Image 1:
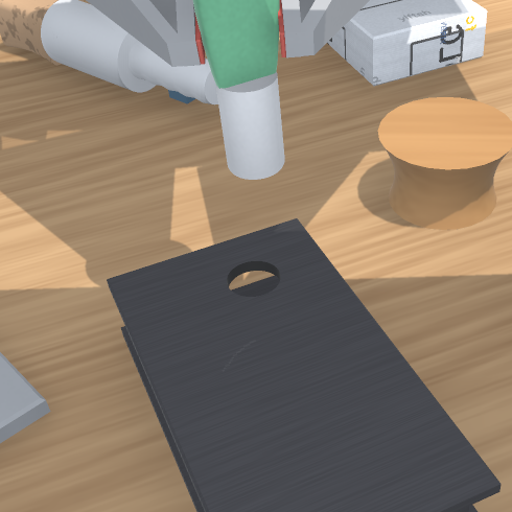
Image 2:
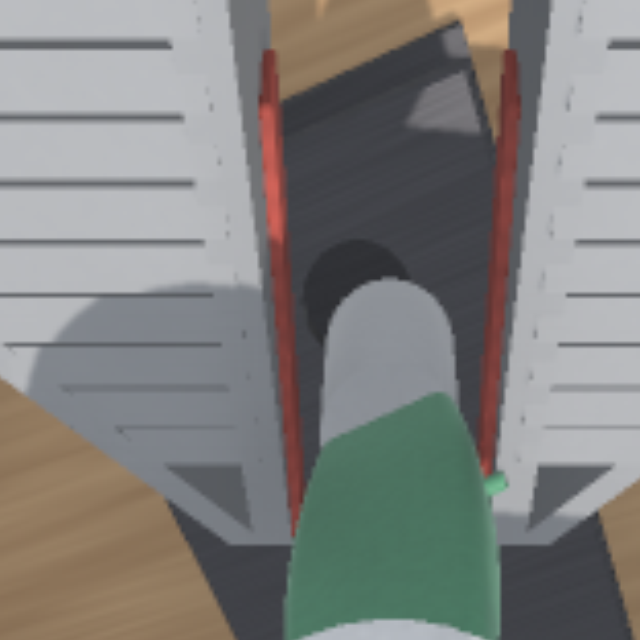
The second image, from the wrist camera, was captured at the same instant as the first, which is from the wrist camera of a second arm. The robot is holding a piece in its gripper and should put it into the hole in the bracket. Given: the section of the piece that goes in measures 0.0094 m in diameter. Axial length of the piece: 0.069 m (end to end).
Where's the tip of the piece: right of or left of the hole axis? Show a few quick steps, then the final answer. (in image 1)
Leading end at [256, 164], hole at [253, 278]
Gap along the axis ≈ 21.0 mm
Pushed straight in, it lands at [267, 262]
Its miss has a component of 16.2 px right
Scale that way ≈ 5.62 px/mm
Offset = 16.2 / 5.62 = 2.9 mm
=> right
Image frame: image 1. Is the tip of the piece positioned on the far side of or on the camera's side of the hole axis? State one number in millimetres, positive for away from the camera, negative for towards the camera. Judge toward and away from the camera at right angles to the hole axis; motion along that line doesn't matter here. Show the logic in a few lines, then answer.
Image 1: leading end at [256, 164], hole at [253, 278]
Image 2: leading end at [389, 346], hole at [358, 302]
Let g be the gap along the axis, d the offset away from image 1's camera, and s the offset to the right in image 1
s ≈ 2.9 mm
In image 1 it looks 18.4 mm out along the axis: 0.76 g + 0.65 d - 0.01 s = 18.4
In image 2 it looks 2.7 mm out along the axis: 0.32 g - 0.94 d - 0.1 s = 2.7
Solving: g = 20.9 mm, d = 3.9 mm
=> 3.9
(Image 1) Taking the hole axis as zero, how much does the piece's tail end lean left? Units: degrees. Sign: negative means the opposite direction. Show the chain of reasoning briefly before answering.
Leading end at [256, 164]
20 mm back along its center line: [242, 48]
If it were straight, that would be at [242, 48]
The difference has a component of 0.1 px left
At about 6.85 px/mm, that's 0.1 / 6.85 = 0.0 mm
Its tail end leans asin(0.0 / 20) = 0° that way
=> 0
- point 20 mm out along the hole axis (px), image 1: [241, 184]
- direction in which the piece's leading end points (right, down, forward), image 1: [0.05, 0.73, 0.68]
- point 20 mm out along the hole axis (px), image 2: [354, 398]
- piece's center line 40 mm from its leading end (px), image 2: [390, 630]
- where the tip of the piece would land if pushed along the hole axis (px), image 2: [389, 249]
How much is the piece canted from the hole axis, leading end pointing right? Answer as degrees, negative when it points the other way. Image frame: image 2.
0
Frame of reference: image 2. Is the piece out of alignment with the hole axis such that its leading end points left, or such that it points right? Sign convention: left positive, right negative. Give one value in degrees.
0
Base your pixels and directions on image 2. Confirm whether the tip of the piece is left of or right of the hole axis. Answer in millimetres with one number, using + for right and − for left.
2.6
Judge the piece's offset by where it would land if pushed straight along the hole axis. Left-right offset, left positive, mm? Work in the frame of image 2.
-2.6 mm
